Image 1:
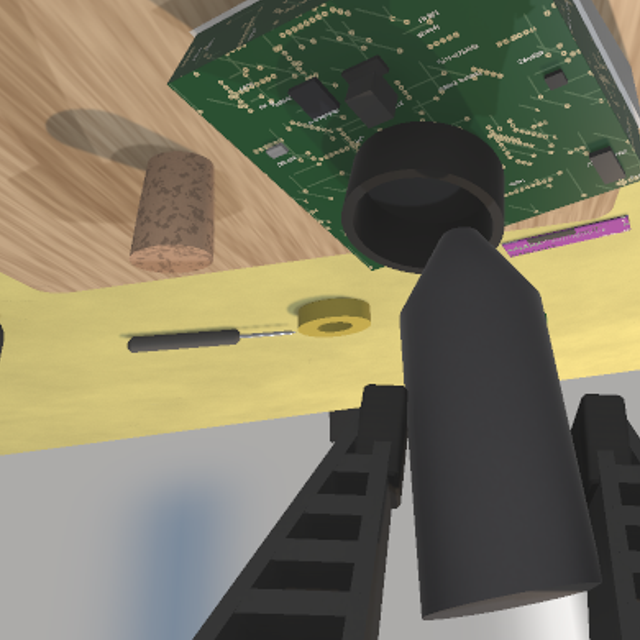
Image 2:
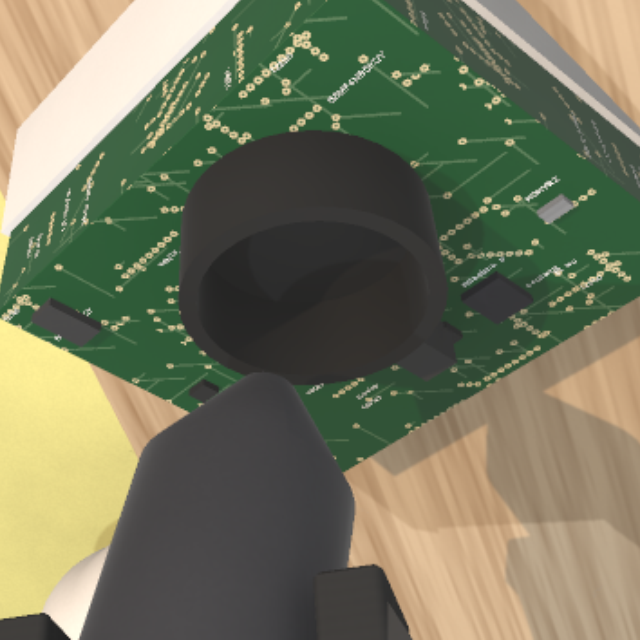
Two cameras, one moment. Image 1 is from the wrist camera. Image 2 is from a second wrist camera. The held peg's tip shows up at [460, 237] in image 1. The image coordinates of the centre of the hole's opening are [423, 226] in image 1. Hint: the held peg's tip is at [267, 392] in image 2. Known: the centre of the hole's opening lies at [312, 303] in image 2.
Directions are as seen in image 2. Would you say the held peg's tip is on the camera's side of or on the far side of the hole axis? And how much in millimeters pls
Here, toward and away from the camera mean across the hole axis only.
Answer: 9 mm to the far side
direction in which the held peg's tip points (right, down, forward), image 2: [0.23, -0.62, 0.75]
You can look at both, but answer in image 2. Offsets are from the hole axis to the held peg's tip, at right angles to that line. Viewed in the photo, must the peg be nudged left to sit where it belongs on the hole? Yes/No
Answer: No
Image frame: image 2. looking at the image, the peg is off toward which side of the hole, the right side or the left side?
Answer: the left side
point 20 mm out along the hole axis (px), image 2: [322, 427]
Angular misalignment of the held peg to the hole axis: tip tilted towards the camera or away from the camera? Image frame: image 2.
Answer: away
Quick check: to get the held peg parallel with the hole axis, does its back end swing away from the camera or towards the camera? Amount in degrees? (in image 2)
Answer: 5° away
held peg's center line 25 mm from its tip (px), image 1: [477, 353]
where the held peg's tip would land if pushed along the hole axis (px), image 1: [462, 208]
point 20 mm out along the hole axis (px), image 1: [414, 303]
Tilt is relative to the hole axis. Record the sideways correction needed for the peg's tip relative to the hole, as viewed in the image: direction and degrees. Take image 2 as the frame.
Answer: Left, 12°
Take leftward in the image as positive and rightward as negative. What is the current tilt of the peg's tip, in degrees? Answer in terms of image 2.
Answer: -12°
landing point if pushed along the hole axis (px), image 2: [265, 346]
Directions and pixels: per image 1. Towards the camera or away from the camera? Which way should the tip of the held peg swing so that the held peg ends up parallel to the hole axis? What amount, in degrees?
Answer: 7° away
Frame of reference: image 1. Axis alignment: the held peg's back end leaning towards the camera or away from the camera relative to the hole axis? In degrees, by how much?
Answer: 7° away
